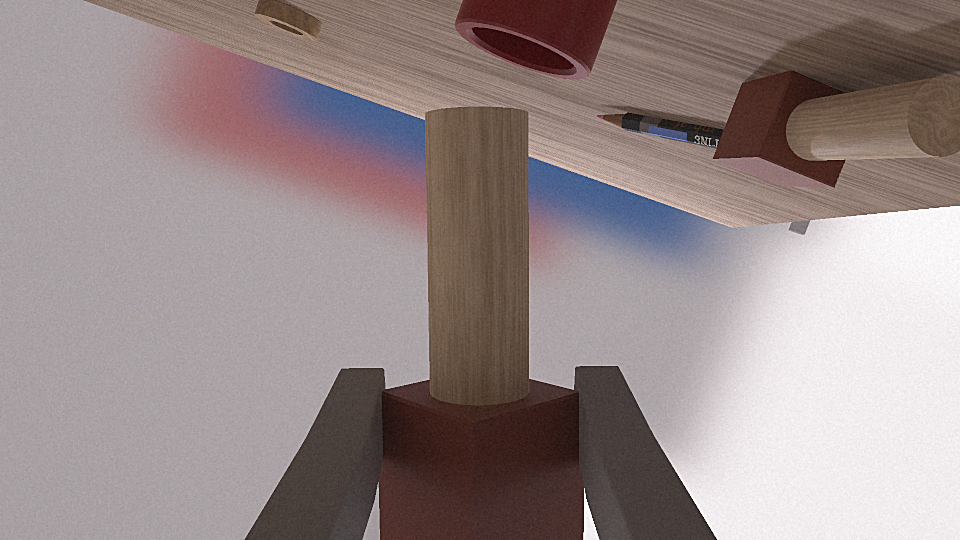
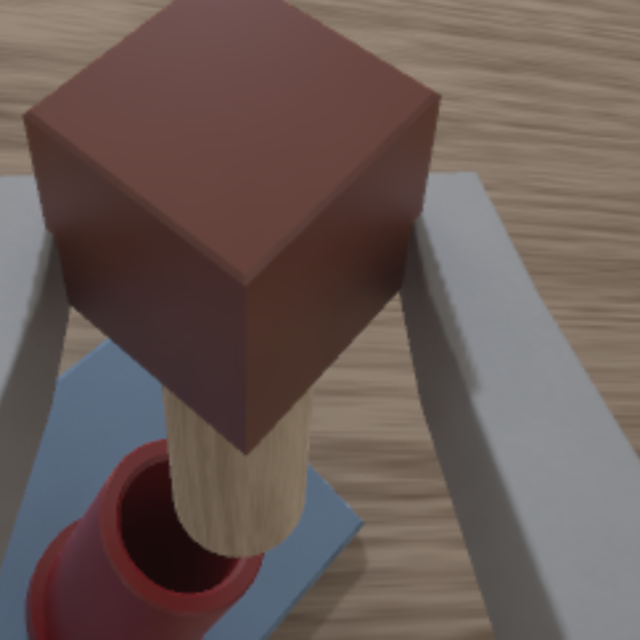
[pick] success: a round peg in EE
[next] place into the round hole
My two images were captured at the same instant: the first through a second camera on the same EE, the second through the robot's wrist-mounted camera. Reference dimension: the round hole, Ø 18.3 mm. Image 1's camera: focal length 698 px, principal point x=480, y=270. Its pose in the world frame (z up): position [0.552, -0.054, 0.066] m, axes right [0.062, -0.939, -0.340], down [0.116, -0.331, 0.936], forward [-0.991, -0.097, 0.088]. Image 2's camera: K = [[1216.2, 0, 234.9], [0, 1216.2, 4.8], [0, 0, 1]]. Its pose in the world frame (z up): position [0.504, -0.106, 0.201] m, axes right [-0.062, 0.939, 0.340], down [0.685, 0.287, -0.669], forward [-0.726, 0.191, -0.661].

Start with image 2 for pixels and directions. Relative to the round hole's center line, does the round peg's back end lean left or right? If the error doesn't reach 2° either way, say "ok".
Left

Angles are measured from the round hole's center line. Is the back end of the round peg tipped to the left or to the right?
left

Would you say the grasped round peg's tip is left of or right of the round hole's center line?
Right

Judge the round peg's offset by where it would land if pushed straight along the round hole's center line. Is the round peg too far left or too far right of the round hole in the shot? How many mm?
Right, 3.6 mm
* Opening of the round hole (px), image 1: x=521, y=52
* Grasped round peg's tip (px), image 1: x=476, y=113
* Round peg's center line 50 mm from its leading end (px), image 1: x=479, y=401
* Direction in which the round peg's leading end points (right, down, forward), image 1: [-0.01, -1.00, -0.10]
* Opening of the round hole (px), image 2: x=184, y=522
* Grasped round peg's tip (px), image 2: x=239, y=489
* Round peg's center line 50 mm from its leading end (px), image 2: x=235, y=279
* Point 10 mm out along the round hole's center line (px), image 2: x=208, y=492
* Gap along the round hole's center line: 1.21 cm
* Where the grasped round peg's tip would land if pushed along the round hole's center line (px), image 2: x=209, y=524
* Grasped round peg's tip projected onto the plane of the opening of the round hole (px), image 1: x=501, y=45
